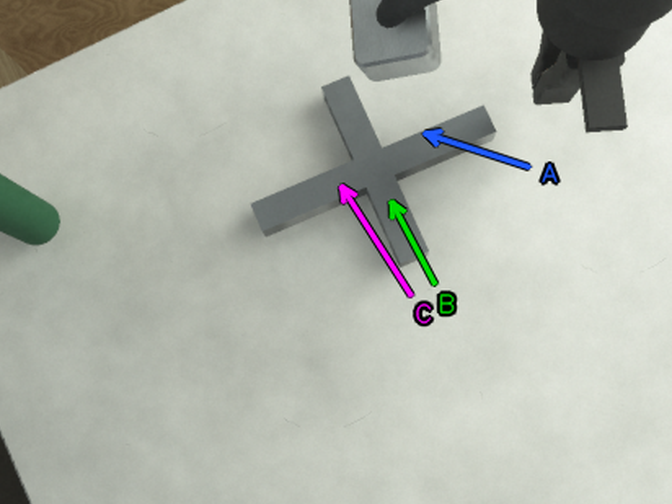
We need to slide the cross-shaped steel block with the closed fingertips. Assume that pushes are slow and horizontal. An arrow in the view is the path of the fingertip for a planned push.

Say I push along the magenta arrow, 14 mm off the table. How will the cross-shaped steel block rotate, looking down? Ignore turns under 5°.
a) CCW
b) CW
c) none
b
